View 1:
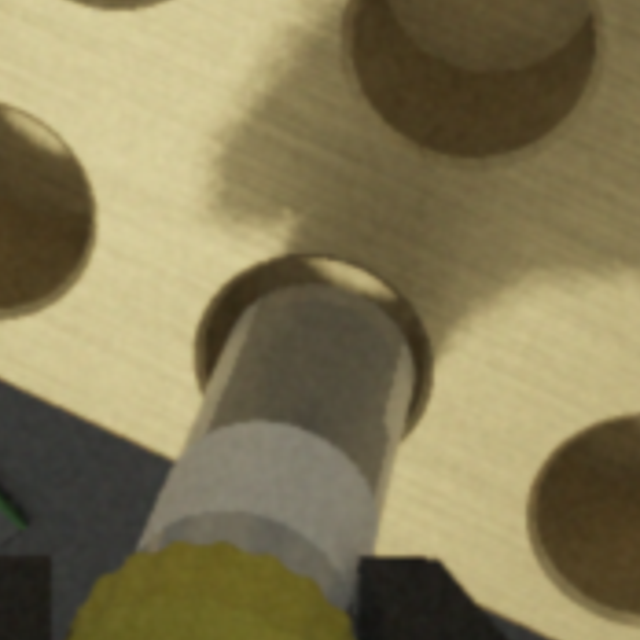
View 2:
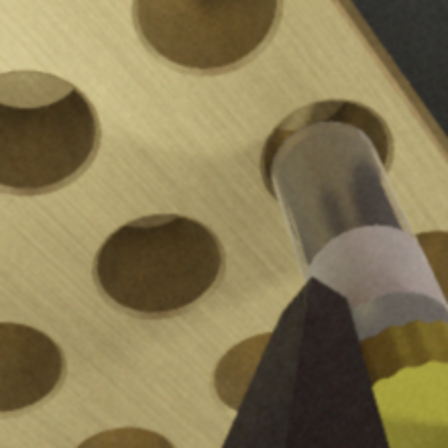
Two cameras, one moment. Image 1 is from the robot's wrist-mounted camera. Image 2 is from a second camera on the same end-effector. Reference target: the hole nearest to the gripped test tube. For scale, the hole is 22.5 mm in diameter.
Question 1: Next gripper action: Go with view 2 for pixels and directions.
It's lined up and straight, so guide it straight in.
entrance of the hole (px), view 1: [311, 365]
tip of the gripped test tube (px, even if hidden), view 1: [319, 366]
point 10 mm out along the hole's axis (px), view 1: [297, 408]
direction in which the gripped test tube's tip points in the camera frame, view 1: [0.26, -0.37, 0.89]
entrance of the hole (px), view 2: [327, 158]
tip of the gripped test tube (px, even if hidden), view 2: [323, 164]
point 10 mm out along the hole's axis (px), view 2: [340, 190]
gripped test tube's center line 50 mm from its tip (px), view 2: [397, 357]
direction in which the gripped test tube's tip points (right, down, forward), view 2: [-0.20, -0.54, 0.82]
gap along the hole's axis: 1.6 mm
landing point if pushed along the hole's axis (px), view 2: [321, 159]
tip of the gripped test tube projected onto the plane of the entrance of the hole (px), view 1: [321, 359]
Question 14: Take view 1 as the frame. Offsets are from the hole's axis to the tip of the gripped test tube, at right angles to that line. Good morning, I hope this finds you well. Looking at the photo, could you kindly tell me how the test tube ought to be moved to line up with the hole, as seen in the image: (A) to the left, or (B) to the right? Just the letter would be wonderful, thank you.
A
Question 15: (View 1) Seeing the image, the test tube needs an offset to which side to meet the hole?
The left
